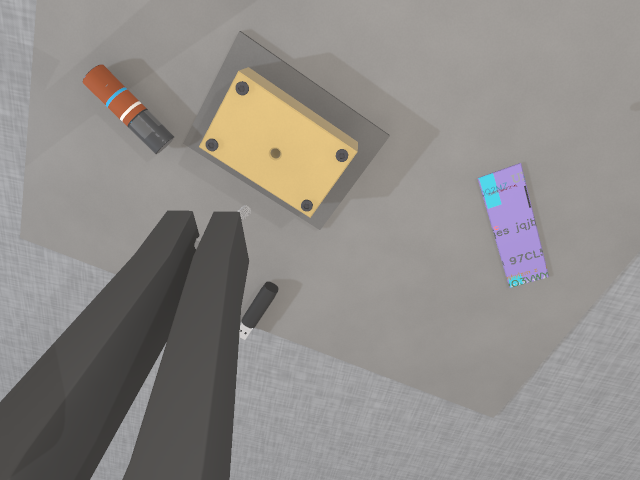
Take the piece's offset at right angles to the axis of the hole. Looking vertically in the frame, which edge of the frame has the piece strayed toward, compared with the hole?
The bottom edge

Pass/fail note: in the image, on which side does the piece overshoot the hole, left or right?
Right
